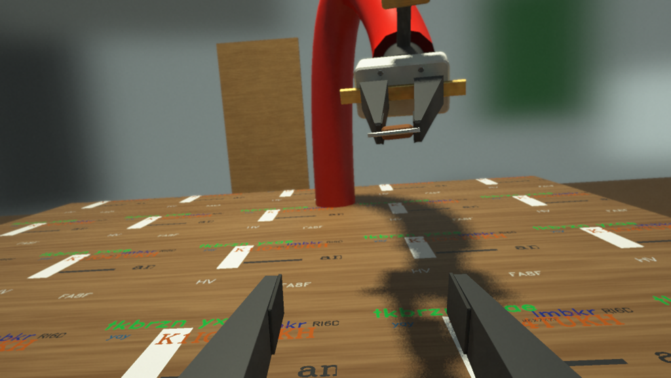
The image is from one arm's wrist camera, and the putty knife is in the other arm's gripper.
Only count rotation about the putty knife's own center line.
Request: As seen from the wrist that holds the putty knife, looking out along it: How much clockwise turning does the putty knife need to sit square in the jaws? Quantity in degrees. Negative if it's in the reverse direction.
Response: -2.9
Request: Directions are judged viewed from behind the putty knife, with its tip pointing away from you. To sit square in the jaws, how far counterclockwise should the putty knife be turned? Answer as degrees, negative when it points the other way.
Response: 2.9
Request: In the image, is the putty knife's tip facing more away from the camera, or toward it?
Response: toward
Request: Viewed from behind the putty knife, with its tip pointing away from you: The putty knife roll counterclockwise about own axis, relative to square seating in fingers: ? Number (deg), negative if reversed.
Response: -2.9
